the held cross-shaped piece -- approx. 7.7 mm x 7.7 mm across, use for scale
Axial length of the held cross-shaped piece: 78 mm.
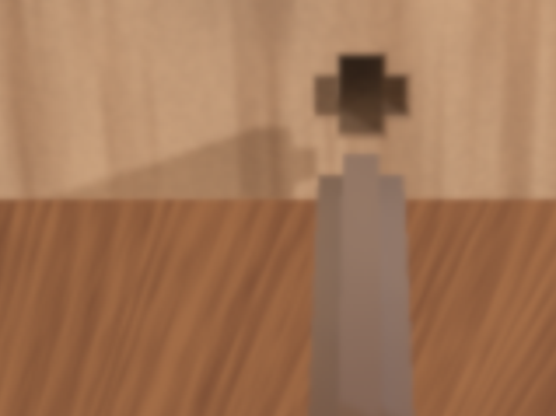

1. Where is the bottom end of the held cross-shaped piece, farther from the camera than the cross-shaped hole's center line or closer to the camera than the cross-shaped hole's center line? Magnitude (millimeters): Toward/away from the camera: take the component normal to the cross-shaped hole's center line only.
Farther, 4.0 mm
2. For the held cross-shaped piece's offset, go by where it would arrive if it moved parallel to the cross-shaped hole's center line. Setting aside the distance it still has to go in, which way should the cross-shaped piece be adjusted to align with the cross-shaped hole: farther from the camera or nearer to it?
Nearer
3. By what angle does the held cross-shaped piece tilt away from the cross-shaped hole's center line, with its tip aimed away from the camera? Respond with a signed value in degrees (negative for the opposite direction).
0
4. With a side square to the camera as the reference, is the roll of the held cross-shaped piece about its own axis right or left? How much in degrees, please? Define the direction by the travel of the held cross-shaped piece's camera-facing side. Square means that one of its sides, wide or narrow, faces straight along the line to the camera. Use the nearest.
0°
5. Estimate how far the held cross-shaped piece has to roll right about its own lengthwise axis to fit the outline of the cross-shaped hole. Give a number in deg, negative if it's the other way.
0
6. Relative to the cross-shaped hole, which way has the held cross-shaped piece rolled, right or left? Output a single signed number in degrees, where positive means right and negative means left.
0
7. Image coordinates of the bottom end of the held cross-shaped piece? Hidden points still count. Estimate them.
(360, 187)
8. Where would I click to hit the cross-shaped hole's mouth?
(360, 96)
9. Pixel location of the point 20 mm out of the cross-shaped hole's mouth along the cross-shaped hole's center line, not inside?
(360, 216)
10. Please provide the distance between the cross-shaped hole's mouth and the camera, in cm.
15.7 cm
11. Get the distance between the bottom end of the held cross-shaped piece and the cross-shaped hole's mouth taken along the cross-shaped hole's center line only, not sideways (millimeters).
9.4 mm
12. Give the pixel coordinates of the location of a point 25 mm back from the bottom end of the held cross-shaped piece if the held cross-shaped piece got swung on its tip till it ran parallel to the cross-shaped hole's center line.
(360, 363)
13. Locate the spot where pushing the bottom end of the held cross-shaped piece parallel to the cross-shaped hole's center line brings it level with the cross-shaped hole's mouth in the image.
(360, 133)
